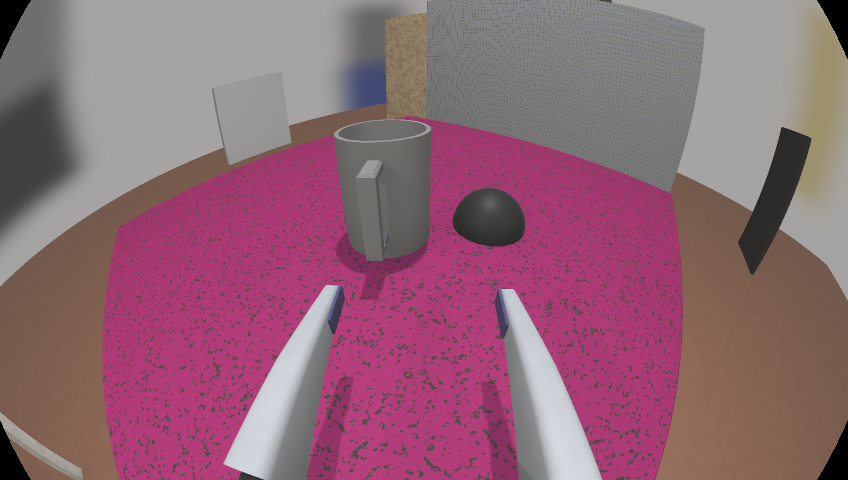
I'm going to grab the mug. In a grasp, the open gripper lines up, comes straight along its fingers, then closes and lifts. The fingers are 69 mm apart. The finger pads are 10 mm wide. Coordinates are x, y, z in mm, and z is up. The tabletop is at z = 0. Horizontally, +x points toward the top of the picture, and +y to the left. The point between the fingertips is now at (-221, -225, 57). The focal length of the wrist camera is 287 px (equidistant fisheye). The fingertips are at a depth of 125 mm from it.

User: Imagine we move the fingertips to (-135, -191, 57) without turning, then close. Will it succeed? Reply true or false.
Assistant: true

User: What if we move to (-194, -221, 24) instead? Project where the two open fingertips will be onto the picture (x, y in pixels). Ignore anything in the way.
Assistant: (356, 297) and (471, 300)

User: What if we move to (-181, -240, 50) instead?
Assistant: (384, 249) and (504, 251)

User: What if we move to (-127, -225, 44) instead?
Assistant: (374, 211) and (467, 212)

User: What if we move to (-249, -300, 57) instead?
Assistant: (521, 342) and (649, 327)

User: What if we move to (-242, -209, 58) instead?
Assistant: (296, 323) and (464, 332)

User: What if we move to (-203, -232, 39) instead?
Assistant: (368, 291) and (496, 293)

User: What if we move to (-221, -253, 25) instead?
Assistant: (407, 333) and (533, 332)
